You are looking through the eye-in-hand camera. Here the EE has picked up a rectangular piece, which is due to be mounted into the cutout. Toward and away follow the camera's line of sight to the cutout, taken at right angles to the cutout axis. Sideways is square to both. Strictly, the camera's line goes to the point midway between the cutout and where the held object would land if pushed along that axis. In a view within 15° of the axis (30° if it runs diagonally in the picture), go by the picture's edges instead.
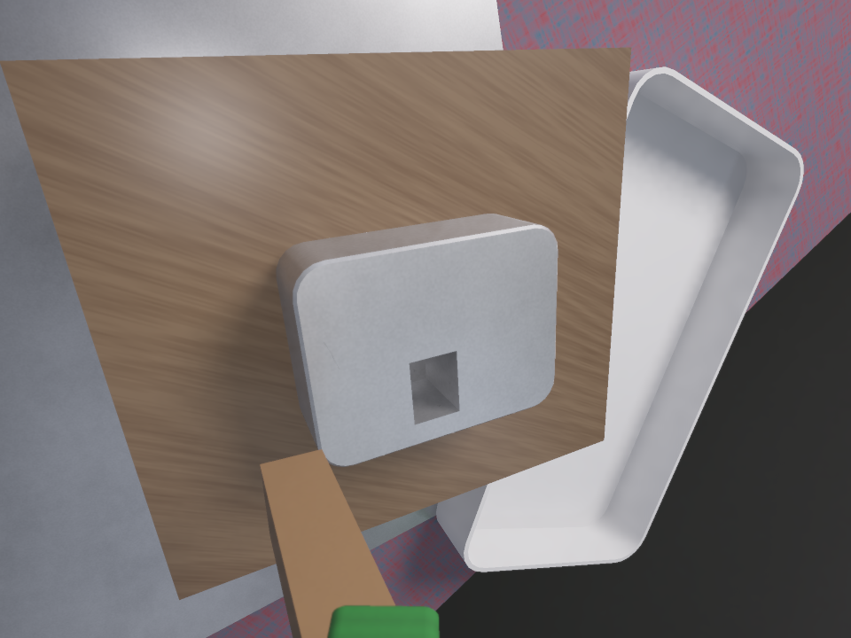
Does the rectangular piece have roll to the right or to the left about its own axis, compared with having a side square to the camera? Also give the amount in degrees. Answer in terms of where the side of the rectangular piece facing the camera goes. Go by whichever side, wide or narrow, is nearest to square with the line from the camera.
9.2° right
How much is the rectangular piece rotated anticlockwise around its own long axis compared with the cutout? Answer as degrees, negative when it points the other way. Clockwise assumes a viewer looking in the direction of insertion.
-3.8
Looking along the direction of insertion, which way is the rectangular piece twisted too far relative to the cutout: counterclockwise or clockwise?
clockwise
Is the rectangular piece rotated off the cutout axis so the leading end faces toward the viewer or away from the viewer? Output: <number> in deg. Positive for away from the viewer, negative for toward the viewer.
2.0
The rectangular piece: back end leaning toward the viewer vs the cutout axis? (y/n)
yes
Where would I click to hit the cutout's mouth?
(435, 388)
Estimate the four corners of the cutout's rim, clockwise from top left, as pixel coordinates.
(409, 363), (456, 350), (459, 411), (414, 425)
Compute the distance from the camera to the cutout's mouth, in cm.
12.6 cm
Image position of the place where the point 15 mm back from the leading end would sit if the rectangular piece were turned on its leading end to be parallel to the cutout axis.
(312, 543)
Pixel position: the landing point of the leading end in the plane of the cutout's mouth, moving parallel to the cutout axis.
(280, 446)
